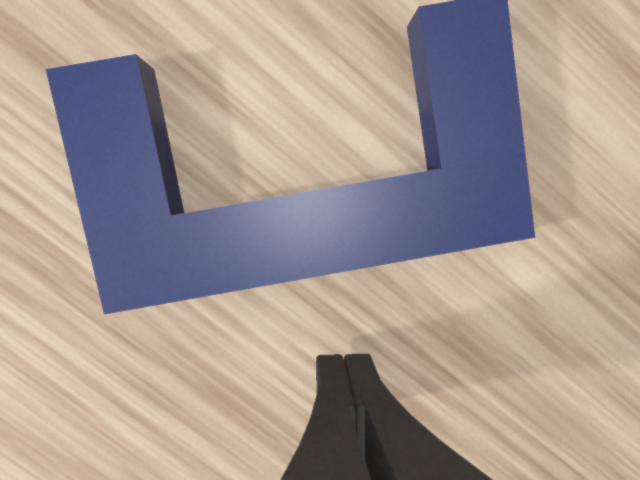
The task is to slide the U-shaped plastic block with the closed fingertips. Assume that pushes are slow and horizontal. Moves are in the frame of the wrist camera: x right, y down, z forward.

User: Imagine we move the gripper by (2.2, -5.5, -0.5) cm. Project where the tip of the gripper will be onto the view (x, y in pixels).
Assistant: (426, 190)

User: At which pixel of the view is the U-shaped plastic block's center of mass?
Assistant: (305, 185)

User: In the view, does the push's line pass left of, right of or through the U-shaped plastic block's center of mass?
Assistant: Right of it

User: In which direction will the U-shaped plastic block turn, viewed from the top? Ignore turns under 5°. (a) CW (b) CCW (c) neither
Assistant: b
